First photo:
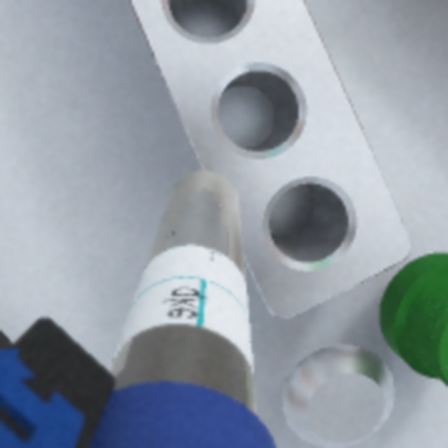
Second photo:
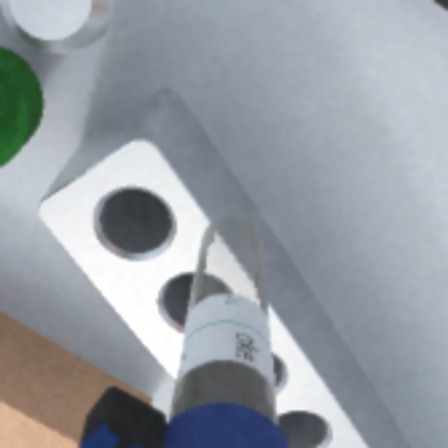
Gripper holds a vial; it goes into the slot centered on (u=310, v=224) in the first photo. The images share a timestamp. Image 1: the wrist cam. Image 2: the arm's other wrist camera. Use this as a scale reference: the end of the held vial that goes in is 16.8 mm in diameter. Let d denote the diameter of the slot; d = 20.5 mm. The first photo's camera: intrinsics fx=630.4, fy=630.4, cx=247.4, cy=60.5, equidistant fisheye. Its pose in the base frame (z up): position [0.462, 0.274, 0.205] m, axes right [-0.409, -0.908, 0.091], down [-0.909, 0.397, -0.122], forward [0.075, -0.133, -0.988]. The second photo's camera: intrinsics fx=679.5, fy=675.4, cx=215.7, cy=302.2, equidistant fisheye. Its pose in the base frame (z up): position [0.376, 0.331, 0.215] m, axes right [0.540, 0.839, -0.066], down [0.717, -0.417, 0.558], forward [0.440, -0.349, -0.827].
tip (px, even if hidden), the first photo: (203, 204)
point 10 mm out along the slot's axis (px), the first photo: (318, 229)
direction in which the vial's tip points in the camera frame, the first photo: [-0.03, -0.05, 1.00]
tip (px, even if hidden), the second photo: (231, 245)
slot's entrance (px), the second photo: (134, 224)
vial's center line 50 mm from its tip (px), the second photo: (227, 326)
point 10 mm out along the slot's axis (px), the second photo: (127, 242)
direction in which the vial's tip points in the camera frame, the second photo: [0.04, -0.40, 0.91]
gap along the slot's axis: 6 mm
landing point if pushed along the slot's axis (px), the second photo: (232, 234)
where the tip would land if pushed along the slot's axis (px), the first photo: (203, 201)

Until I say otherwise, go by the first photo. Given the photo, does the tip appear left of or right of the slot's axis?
left

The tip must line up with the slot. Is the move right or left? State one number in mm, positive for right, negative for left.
+27

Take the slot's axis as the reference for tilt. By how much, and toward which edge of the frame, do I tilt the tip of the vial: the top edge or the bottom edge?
10° toward the bottom edge

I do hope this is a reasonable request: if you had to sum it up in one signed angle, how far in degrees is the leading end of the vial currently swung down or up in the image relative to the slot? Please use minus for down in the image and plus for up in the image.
+10°

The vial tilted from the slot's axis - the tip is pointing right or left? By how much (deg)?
right, 3°

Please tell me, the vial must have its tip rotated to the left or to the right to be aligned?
To the left.

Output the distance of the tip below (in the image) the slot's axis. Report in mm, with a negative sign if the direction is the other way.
-6
